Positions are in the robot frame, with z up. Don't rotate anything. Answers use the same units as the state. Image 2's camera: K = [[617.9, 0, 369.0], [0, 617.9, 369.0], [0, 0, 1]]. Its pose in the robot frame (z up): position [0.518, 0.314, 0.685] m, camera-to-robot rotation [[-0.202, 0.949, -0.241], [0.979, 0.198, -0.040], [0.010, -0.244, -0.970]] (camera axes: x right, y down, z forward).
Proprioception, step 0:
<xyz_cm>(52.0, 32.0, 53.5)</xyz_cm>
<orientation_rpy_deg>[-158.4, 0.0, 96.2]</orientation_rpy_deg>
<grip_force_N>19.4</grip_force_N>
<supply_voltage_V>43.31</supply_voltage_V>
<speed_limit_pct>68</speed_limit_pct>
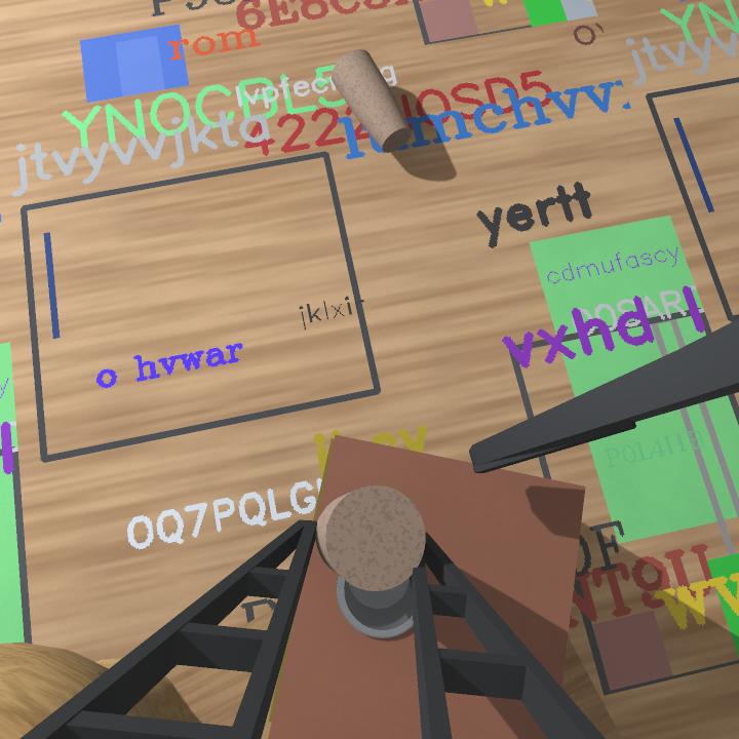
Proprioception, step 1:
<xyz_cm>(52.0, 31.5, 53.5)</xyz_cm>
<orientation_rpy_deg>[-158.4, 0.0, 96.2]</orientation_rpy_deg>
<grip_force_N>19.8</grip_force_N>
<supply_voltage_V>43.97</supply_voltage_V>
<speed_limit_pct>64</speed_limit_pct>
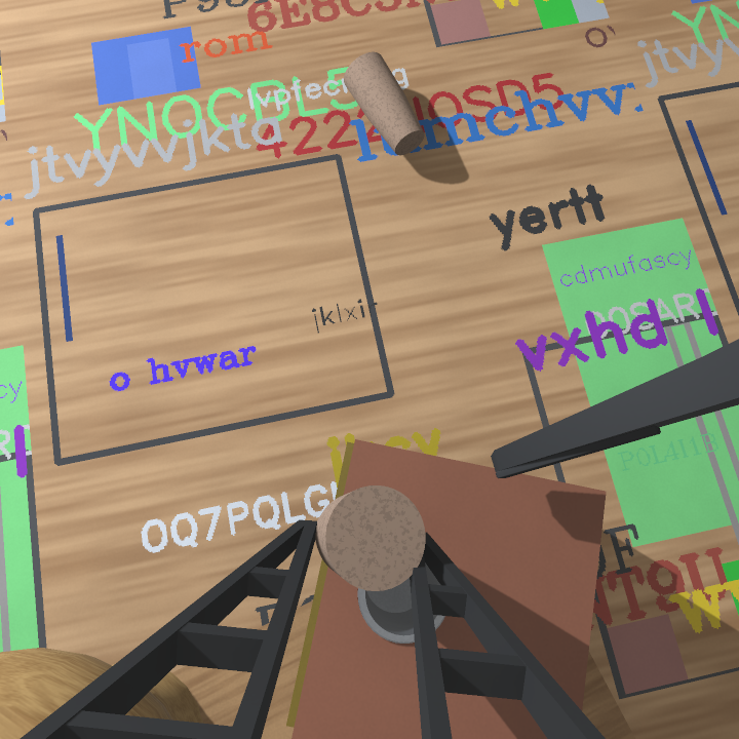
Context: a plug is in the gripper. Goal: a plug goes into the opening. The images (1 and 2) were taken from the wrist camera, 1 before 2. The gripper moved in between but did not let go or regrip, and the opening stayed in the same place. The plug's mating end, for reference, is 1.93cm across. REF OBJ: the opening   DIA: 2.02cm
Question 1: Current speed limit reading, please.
64%
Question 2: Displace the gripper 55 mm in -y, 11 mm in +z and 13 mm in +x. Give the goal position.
(53.3, 26.0, 54.6)
